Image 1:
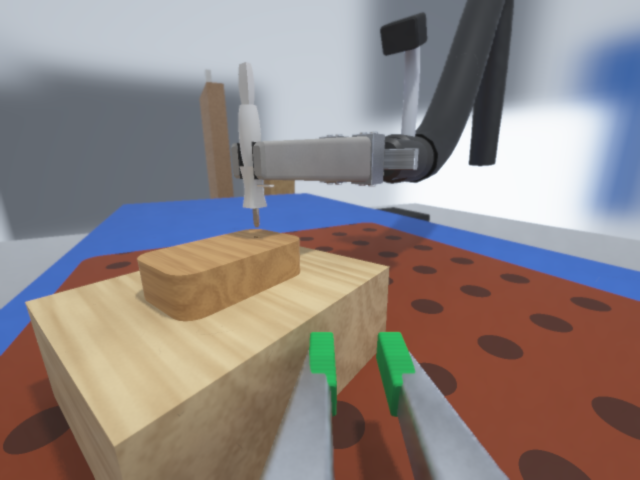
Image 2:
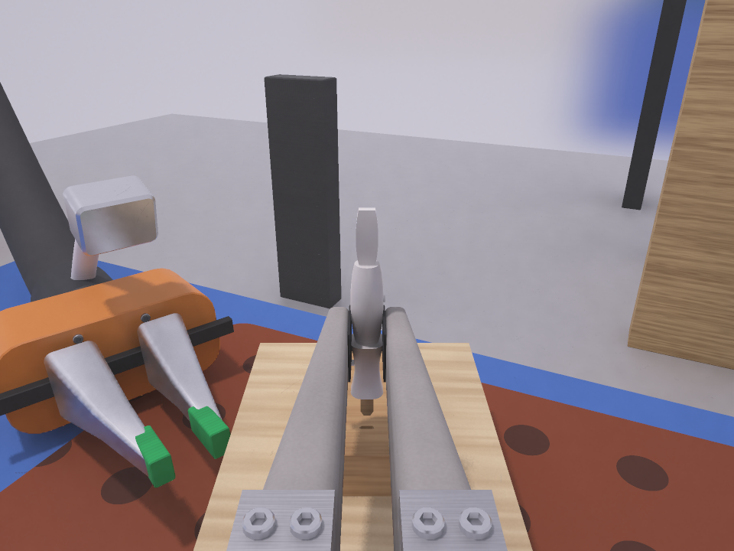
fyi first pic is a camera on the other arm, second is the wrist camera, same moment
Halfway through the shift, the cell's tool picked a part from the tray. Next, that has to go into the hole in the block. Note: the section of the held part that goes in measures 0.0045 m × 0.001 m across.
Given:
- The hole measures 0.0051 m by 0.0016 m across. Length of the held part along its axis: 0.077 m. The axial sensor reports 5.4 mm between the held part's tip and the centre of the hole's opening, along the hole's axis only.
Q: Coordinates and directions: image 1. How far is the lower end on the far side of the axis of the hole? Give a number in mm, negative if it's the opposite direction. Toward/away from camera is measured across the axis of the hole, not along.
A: 0
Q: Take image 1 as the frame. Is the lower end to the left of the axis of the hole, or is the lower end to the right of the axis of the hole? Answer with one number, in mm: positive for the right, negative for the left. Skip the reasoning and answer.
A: 0
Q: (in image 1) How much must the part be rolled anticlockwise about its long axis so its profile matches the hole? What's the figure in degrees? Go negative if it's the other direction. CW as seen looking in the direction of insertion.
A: 0
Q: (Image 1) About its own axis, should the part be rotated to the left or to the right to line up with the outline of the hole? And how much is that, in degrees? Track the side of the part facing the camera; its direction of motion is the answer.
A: 0°
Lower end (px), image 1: (256, 227)
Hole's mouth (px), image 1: (257, 237)
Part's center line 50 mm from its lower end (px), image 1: (249, 126)
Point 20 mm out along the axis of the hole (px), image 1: (254, 199)
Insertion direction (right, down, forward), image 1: [0.01, 0.96, 0.27]
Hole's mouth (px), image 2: (367, 427)
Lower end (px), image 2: (367, 414)
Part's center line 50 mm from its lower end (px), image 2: (367, 289)
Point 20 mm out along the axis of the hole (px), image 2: (367, 381)
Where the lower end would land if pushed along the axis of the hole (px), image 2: (367, 427)
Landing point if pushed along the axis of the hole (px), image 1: (257, 237)
